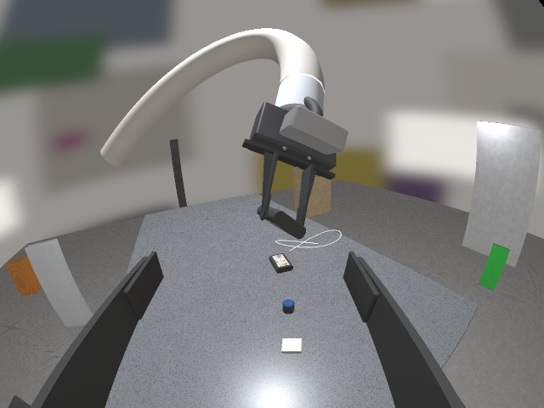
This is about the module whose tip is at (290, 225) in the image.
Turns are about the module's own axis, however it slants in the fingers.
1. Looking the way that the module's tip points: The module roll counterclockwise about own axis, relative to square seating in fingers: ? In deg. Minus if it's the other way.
+17
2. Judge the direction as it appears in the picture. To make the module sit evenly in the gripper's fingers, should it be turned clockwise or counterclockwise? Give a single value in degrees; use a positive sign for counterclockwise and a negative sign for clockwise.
+17
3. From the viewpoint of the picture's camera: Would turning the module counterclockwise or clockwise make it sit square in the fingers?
Counterclockwise
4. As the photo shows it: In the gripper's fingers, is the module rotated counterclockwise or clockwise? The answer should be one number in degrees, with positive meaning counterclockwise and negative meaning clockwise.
-17
